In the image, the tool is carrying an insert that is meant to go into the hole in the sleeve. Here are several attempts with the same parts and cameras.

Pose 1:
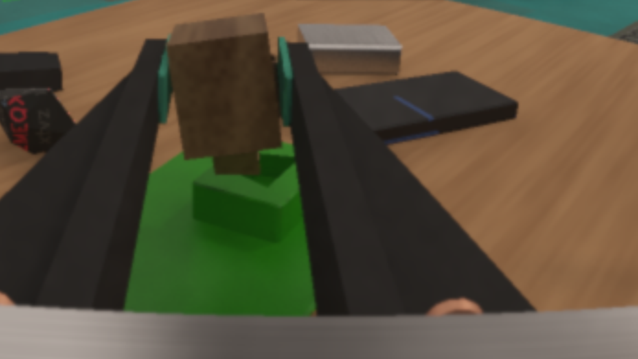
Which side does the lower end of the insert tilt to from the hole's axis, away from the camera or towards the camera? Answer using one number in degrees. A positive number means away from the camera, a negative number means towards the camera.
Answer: -6
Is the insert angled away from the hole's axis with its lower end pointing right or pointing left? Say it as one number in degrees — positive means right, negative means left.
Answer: 9
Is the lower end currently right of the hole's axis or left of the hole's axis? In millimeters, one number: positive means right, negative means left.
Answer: -5.6
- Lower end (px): [237, 163]

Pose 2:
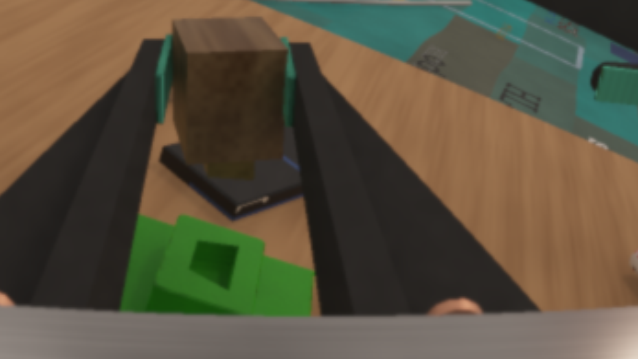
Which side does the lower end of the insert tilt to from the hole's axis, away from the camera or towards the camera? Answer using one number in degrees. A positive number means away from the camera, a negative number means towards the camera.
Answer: -1
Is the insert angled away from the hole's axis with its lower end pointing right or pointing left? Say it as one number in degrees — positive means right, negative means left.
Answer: 16
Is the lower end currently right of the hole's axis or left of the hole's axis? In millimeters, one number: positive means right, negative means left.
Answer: -4.4
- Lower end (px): [224, 164]

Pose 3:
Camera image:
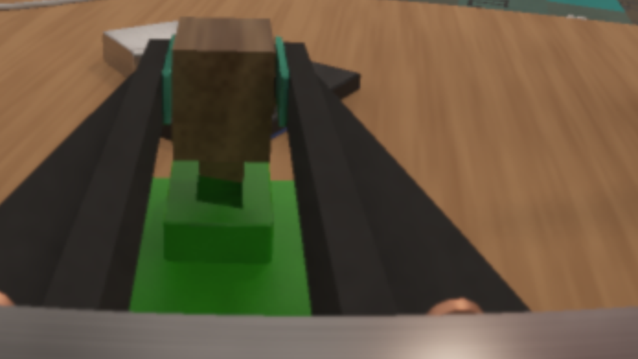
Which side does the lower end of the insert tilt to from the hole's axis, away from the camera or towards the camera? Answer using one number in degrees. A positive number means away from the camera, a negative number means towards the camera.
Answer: 0
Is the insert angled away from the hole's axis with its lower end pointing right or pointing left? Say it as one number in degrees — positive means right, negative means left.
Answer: 0
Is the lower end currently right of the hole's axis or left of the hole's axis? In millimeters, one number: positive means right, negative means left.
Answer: 0.2
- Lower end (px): [221, 164]

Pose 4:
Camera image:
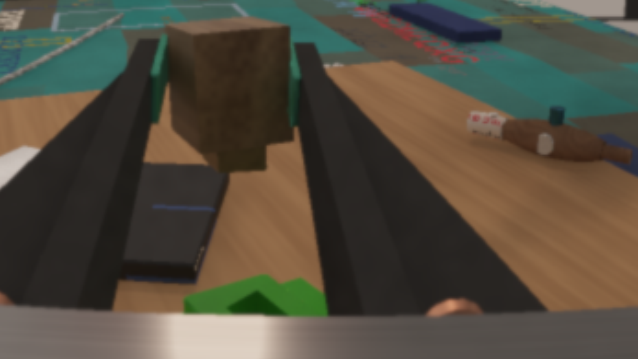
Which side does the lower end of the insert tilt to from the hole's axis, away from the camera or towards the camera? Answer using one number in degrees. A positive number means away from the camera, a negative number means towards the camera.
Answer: -5
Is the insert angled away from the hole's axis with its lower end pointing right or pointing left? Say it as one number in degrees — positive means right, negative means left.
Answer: 2
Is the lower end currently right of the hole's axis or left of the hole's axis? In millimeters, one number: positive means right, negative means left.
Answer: -5.1
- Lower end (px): [231, 163]
